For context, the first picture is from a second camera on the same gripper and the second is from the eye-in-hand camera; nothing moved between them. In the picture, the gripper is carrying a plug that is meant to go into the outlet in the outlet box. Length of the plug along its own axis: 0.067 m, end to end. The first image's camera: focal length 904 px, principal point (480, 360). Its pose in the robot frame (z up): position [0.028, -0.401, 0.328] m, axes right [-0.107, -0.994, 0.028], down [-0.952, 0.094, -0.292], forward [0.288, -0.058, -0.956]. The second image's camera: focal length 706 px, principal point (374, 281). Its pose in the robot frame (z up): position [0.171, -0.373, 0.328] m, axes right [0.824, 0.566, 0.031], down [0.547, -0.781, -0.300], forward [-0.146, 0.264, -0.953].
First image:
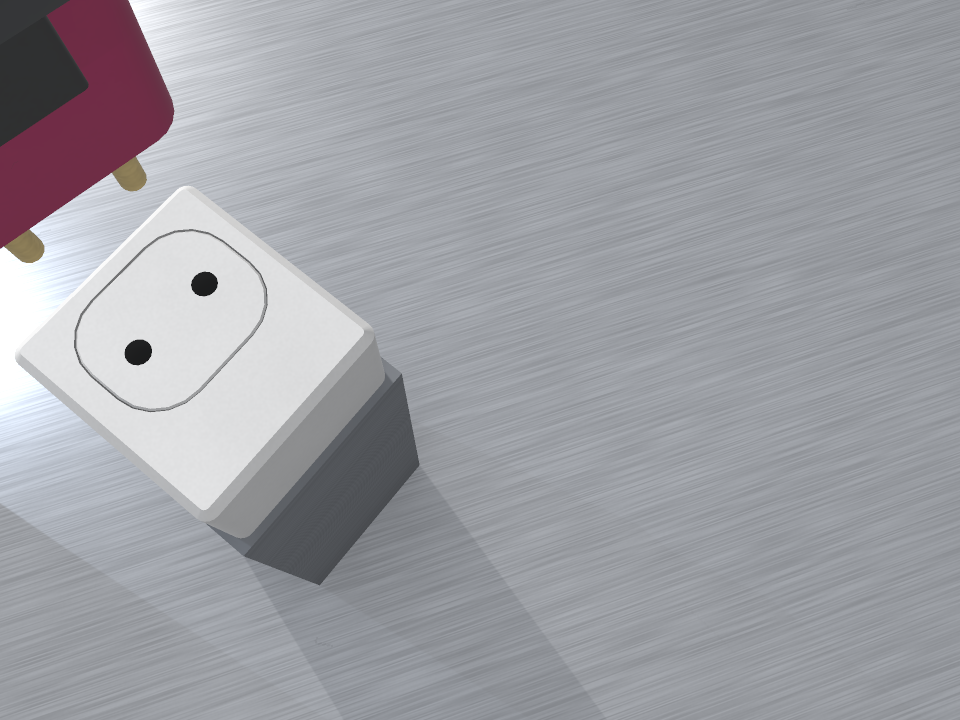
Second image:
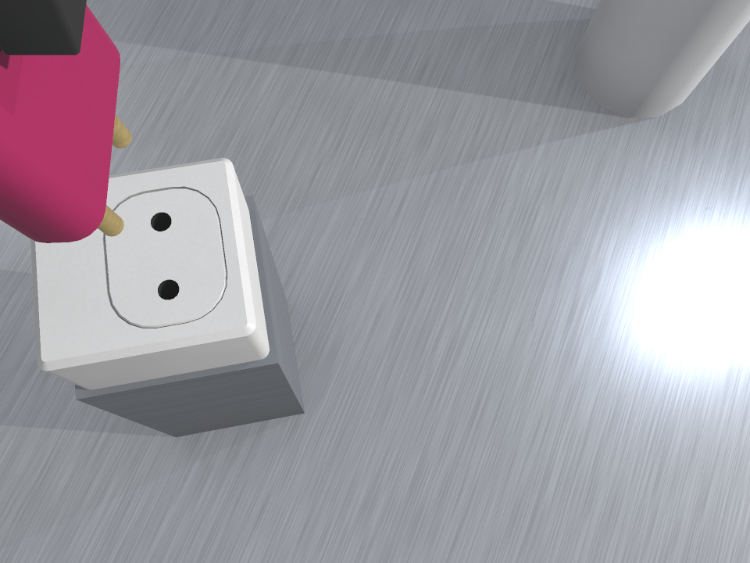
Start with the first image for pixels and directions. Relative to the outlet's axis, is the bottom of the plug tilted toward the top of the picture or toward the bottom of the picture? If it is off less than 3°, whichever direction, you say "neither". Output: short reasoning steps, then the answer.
Bottom at (82, 214)
20 mm back along its center line: (36, 158)
If it were straight, that would be at (25, 149)
The difference has a component of 8.9 px toward the bottom of the picture
At about 6.63 px/mm, that's 8.9 / 6.63 = 1.3 mm
Its top leans asin(1.3 / 20) = 4° that way, so its bottom points toward the top of the picture
Answer: up
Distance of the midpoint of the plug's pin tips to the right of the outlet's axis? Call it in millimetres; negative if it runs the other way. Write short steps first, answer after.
Bottom at (82, 214), outlet at (171, 317)
Gap along the axis ≈ 43.8 mm
Pushed straight in, it lands at (167, 310)
Its miss has a component of 5.3 px to the left
Scale that way ≈ 4.96 px/mm
Offset = 5.3 / 4.96 = 1.1 mm
Answer: -1.1
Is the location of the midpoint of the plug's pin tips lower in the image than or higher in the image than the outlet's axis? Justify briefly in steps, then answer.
Bottom at (82, 214), outlet at (171, 317)
Gap along the axis ≈ 43.8 mm
Pushed straight in, it lands at (167, 310)
Its miss has a component of 6.8 px toward the top of the picture
Scale that way ≈ 4.66 px/mm
Offset = 6.8 / 4.66 = 1.5 mm
Answer: higher
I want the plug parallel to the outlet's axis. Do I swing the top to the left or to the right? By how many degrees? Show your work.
Bottom at (82, 214)
20 mm back along its center line: (36, 158)
If it were straight, that would be at (25, 149)
The difference has a component of 11.9 px to the right
At about 7.45 px/mm, that's 11.9 / 7.45 = 1.6 mm
Its top leans asin(1.6 / 20) = 5° that way, so its bottom points to the left
Answer: left, 5°
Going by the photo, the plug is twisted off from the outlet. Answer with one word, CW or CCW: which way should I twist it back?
CCW
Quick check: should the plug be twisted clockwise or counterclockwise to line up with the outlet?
counterclockwise
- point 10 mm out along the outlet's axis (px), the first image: (156, 300)
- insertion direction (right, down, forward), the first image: [-0.03, 0.29, 0.96]
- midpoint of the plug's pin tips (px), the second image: (118, 182)
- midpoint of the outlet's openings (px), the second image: (164, 255)
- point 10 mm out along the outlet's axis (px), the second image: (154, 241)
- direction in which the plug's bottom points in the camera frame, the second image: [0.07, 0.28, 0.96]
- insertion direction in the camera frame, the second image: [-0.03, 0.30, 0.95]
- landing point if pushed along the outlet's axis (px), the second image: (171, 255)
